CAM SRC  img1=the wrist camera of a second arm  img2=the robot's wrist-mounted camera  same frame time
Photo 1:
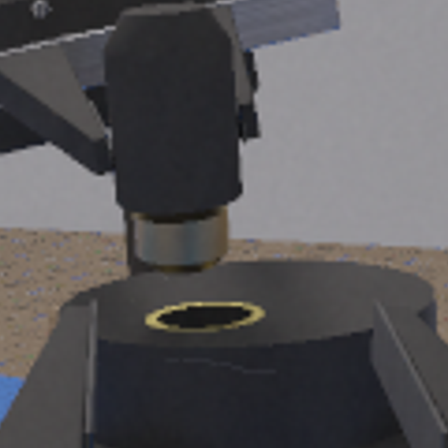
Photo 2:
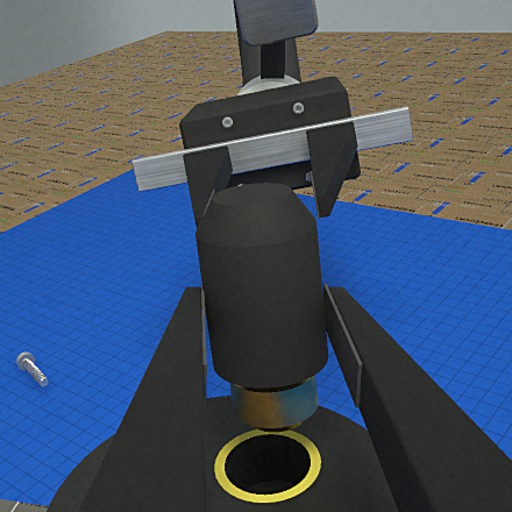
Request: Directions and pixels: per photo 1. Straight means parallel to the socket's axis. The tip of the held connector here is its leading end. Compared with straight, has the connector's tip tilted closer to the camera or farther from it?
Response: Farther from the camera.

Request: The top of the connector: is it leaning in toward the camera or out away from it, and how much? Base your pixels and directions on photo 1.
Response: In toward the camera, 7 degrees

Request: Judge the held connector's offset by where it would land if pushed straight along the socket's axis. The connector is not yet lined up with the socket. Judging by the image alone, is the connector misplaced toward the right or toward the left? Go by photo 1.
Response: Toward the left
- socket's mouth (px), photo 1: [204, 316]
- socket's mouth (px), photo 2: [267, 463]
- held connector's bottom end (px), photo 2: [276, 415]
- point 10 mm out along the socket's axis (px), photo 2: [262, 427]
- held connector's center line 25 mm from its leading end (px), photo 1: [174, 142]
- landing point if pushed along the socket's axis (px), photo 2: [282, 456]
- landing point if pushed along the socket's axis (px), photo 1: [188, 319]

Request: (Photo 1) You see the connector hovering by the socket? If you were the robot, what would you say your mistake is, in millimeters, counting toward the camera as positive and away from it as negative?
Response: +2 mm

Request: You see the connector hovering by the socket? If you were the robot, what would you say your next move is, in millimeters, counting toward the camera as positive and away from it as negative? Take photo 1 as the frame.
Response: -2 mm
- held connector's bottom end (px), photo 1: [184, 263]
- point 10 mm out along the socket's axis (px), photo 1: [201, 267]
